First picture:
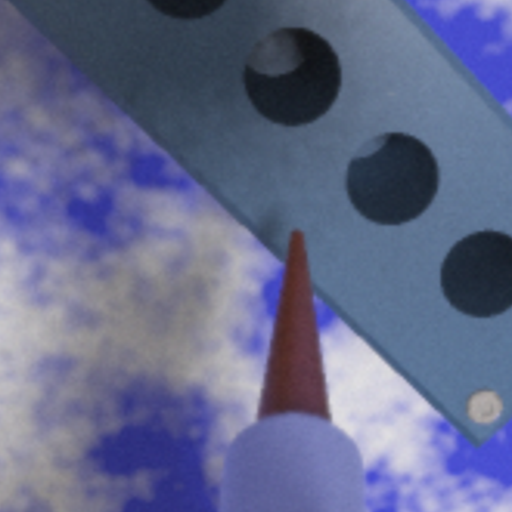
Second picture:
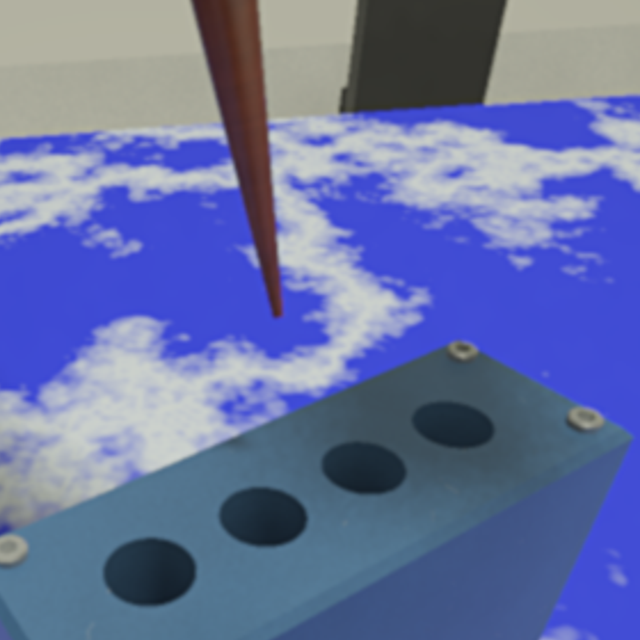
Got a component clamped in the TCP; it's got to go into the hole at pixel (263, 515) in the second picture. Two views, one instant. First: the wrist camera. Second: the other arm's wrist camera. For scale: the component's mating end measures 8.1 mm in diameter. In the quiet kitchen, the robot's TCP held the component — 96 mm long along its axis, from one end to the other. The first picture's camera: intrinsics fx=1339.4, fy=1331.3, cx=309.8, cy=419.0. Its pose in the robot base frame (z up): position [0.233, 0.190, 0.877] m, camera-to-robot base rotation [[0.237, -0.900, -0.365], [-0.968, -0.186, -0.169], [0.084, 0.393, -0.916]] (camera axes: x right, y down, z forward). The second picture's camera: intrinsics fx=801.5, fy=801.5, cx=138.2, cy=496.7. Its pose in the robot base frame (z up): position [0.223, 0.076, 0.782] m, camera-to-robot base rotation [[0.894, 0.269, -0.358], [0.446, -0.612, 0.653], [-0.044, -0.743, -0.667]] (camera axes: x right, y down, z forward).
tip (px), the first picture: (297, 235)
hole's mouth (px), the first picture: (392, 179)
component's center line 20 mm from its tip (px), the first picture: (295, 329)
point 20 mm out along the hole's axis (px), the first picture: (416, 217)
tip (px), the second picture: (278, 316)
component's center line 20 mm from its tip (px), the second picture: (252, 162)
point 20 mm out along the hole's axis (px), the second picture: (272, 398)
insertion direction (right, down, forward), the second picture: [0.04, 0.74, 0.67]
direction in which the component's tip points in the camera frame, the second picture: [0.25, 0.80, 0.54]
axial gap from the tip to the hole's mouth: 23.3 mm
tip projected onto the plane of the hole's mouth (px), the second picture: (267, 451)
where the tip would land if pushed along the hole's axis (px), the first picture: (283, 188)

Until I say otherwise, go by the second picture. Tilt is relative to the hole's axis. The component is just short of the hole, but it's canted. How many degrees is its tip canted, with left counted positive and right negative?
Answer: -13°

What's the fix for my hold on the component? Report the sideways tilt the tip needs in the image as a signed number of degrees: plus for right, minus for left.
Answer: -13°

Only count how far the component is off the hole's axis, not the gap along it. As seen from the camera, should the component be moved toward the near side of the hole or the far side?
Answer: near

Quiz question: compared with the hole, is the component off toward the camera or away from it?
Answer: Away from it

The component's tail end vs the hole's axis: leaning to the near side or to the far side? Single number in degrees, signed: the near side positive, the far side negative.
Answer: -6

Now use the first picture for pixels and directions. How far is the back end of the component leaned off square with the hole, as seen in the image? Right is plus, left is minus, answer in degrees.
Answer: -5°
